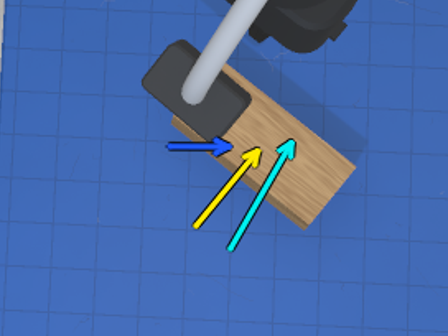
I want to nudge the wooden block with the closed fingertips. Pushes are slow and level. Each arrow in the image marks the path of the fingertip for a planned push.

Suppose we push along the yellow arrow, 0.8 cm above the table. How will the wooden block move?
It slides along with almost no turn.
